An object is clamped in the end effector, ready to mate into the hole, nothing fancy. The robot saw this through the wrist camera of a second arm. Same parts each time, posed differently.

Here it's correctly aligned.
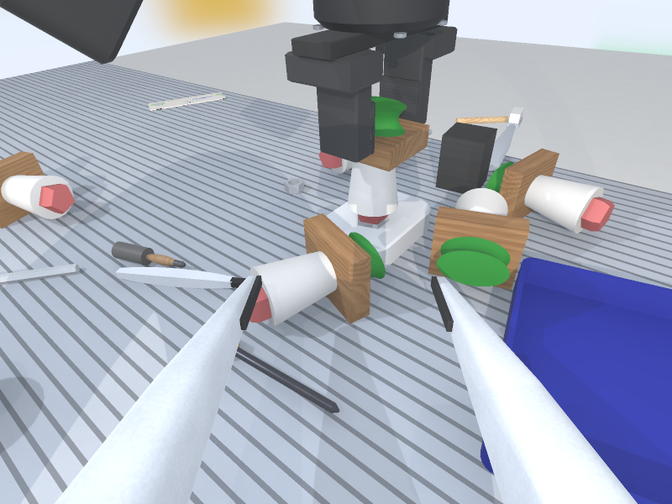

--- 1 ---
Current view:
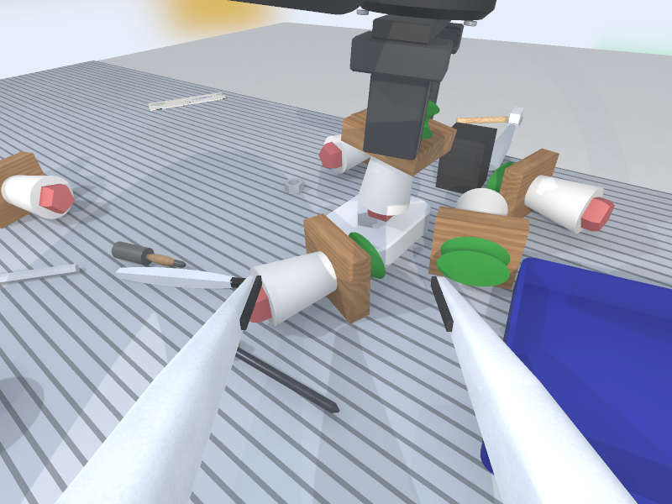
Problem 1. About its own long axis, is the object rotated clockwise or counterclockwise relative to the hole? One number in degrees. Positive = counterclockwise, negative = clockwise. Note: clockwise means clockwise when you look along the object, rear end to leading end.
-0.6

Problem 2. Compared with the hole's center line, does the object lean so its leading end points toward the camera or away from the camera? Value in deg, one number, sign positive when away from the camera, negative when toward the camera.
5.3

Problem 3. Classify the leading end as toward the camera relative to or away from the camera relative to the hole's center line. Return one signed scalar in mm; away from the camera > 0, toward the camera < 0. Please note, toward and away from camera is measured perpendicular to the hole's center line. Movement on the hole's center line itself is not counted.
-3

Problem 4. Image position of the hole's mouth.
(372, 219)

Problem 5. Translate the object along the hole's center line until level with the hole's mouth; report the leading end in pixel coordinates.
(380, 222)

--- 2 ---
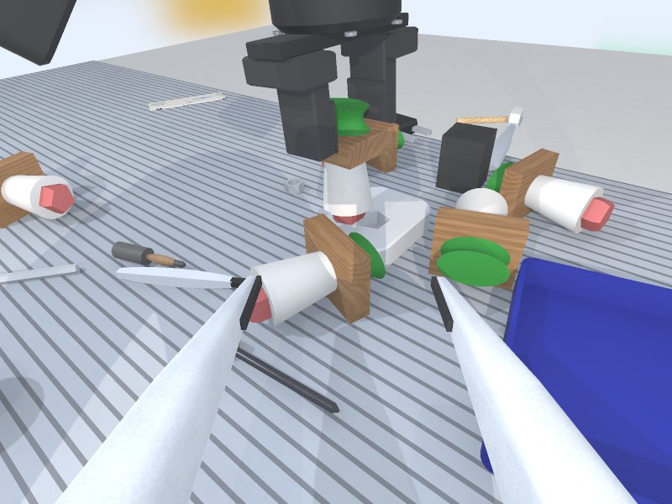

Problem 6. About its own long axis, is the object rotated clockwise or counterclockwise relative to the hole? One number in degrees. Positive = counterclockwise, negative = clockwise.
-4.7

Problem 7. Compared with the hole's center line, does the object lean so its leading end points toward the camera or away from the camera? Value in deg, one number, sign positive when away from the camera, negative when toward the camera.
-2.1

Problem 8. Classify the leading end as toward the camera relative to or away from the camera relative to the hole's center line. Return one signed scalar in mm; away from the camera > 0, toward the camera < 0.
1

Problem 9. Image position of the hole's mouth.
(372, 219)

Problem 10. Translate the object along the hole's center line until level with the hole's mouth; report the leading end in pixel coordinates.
(348, 218)

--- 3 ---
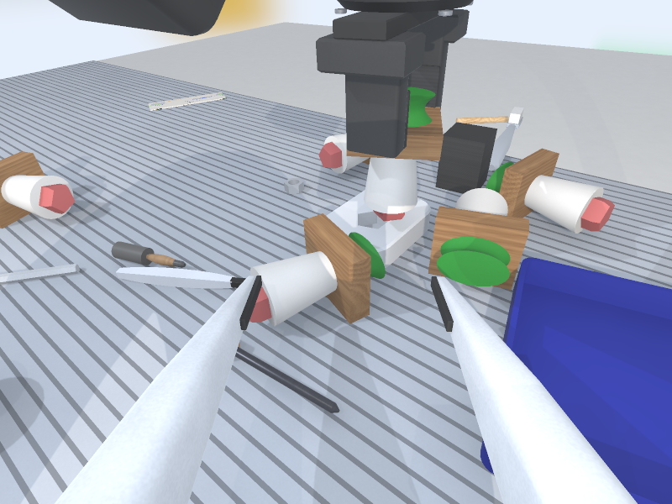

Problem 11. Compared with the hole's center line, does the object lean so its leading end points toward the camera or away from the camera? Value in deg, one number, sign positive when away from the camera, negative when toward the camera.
2.1

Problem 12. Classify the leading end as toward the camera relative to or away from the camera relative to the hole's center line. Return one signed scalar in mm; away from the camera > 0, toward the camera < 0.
-7

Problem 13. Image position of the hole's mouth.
(372, 219)

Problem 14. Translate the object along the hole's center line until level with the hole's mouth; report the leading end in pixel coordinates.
(388, 226)

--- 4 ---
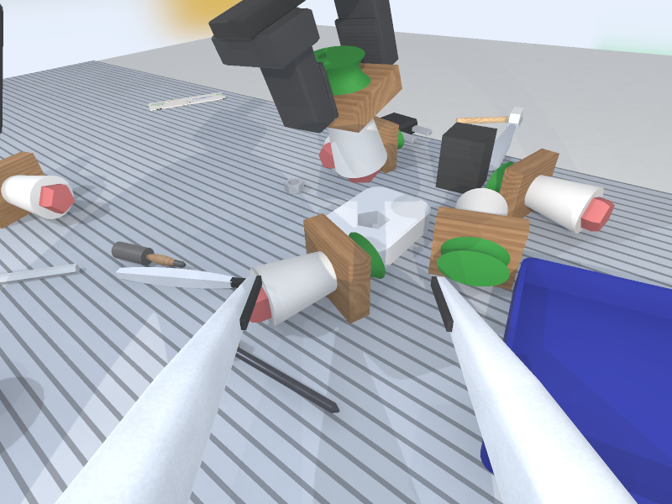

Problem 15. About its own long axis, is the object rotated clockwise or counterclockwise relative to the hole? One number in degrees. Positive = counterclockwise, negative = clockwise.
0.0

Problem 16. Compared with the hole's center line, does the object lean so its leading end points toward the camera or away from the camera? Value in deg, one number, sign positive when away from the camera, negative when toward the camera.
11.1

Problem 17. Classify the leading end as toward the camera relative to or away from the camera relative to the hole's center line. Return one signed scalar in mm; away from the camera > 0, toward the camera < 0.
4

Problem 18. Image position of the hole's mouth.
(372, 219)

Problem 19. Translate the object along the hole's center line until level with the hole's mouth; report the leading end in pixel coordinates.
(364, 216)

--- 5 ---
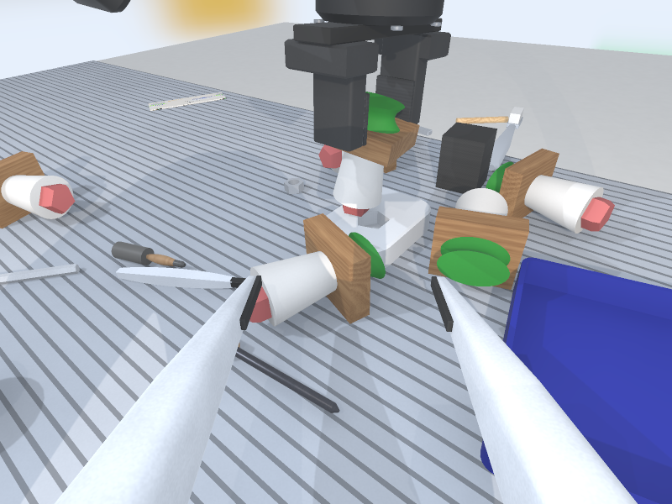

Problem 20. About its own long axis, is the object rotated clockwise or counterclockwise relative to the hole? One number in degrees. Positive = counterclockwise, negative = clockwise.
8.2

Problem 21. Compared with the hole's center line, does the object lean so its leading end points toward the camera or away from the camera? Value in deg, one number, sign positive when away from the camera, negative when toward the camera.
0.7

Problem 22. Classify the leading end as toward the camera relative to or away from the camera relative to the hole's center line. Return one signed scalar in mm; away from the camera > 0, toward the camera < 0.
9

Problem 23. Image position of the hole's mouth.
(372, 219)

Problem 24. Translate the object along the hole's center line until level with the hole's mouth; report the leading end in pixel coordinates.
(355, 211)

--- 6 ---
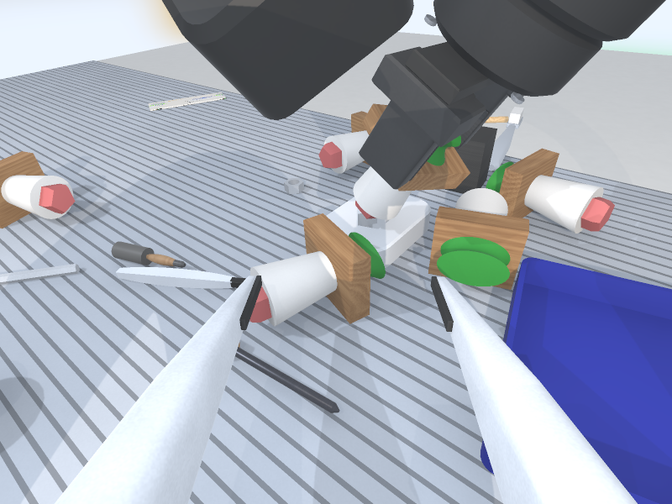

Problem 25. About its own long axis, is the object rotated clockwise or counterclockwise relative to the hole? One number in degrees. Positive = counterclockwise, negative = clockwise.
-24.2

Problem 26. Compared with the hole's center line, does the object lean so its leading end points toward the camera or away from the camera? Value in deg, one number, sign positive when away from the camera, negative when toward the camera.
16.0

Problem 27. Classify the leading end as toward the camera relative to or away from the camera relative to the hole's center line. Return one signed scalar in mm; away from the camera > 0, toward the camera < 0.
-5

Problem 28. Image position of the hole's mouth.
(372, 219)

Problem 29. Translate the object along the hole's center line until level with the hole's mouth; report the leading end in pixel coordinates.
(368, 223)

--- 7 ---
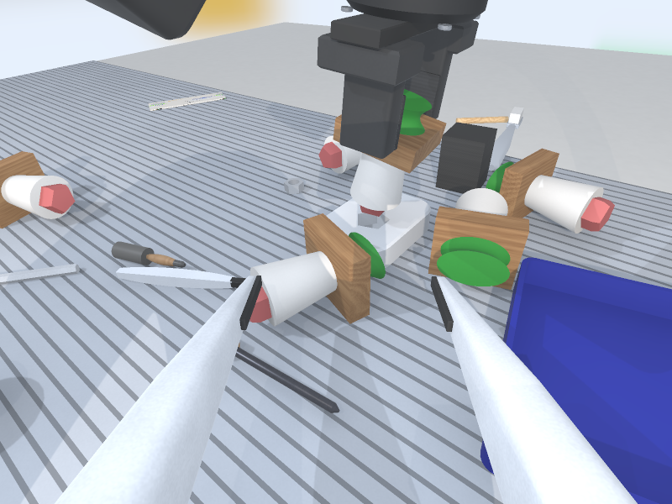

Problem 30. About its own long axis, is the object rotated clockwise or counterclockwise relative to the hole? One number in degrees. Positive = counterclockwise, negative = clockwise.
6.3

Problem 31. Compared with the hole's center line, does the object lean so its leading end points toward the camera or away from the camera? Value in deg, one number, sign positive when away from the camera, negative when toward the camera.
7.2

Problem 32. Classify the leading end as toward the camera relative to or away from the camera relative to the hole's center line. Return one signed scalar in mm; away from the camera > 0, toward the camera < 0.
0

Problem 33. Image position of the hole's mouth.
(372, 219)

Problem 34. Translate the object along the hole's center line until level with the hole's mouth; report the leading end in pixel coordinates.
(372, 219)
